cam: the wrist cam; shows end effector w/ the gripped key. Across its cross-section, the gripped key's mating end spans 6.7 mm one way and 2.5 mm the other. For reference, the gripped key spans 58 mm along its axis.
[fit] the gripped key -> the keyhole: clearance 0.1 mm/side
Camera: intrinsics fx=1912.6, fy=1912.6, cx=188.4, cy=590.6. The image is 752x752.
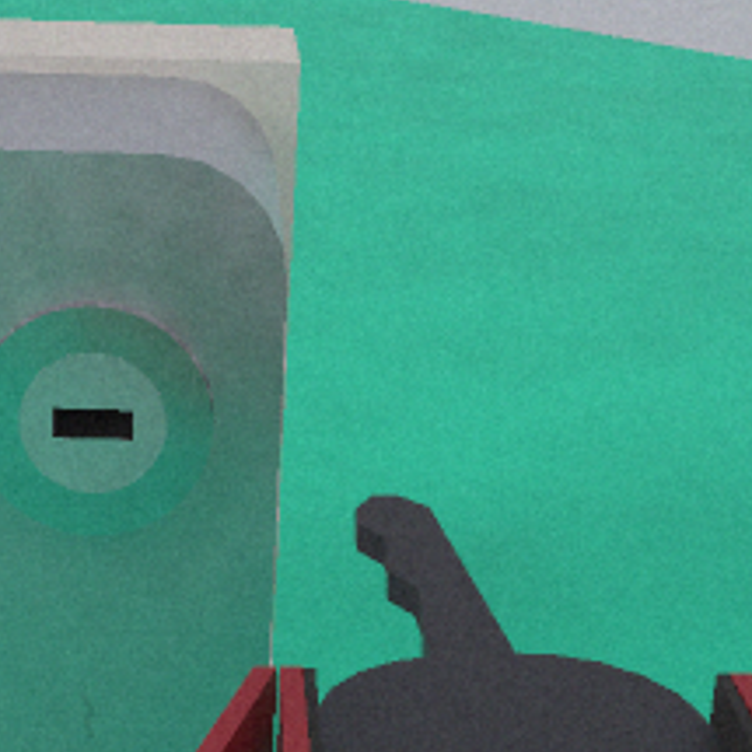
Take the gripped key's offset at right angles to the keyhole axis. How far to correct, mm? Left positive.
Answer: 25 mm
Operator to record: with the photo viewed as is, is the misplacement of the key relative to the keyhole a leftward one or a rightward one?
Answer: Rightward
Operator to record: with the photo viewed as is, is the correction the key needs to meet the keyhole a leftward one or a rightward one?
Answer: Leftward
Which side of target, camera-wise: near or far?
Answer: Far.
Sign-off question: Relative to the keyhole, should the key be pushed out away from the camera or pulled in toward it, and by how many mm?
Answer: In toward the camera, 7 mm
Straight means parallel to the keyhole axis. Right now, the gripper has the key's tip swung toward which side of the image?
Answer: Left
